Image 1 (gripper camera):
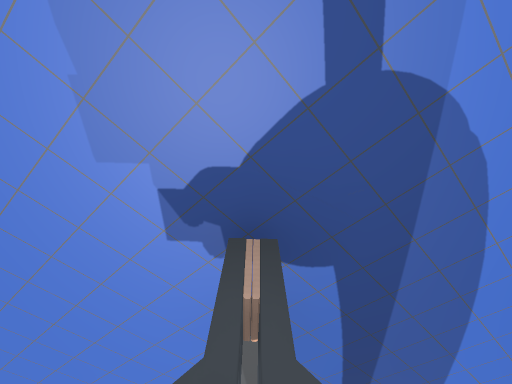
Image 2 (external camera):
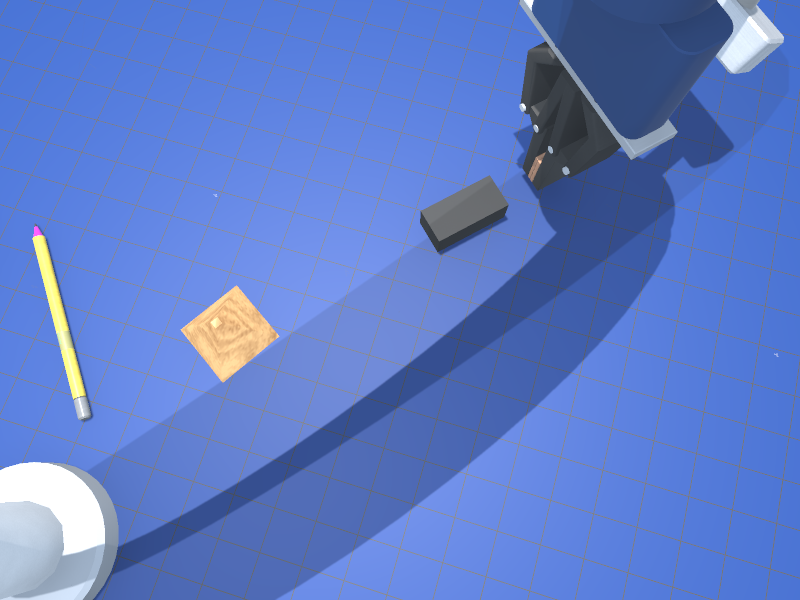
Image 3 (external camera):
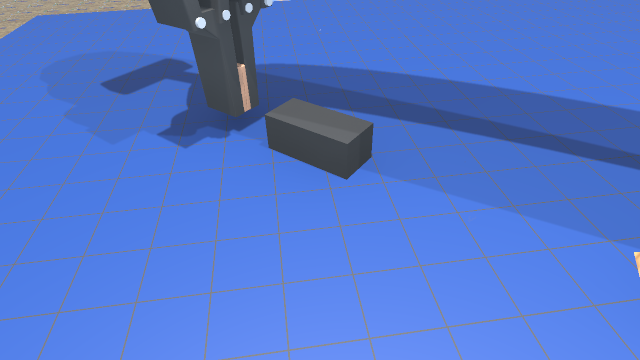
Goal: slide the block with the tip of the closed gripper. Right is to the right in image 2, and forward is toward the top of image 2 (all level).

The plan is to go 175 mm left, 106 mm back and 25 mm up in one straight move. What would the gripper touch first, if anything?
The block
